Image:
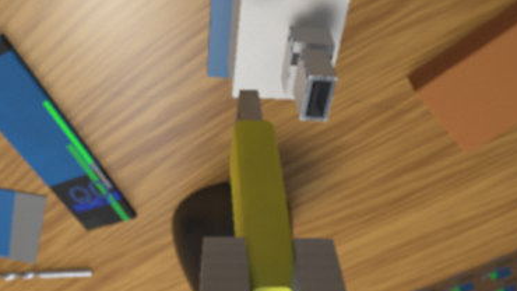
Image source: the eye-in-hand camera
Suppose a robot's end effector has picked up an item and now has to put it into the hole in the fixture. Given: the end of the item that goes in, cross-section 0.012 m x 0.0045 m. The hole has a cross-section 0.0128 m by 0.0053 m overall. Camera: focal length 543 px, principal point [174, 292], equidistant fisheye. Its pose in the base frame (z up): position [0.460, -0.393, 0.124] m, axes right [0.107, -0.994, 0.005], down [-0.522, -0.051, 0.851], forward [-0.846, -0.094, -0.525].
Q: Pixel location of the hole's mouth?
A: [318, 99]

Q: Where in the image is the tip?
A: [246, 108]

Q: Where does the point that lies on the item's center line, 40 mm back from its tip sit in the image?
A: [262, 248]

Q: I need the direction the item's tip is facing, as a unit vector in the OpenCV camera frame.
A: [0.00, -0.87, 0.49]

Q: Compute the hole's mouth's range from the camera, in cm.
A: 14.9 cm

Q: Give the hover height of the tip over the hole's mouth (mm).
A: 13.5 mm

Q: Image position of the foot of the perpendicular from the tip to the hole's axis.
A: [328, 132]

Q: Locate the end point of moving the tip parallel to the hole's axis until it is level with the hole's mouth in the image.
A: [241, 75]

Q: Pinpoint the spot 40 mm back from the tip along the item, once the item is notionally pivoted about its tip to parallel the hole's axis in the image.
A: [265, 243]

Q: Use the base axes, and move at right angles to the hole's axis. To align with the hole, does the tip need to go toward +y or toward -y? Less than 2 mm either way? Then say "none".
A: -y

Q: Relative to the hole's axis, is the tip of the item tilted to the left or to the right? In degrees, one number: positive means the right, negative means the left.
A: 1

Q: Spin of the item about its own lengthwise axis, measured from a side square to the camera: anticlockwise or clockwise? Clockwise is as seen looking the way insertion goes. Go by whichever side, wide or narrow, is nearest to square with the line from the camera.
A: Clockwise

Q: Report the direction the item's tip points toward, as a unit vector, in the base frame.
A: [0.04, 0.00, -1.00]

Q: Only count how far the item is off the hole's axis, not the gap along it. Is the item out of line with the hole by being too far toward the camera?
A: Yes

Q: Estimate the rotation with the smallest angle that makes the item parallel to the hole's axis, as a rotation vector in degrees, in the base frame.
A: [0, 3, 0]

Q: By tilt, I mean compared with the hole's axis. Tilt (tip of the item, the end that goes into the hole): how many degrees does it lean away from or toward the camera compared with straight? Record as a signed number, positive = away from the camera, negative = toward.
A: -2°

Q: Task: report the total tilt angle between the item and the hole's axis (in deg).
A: 3°
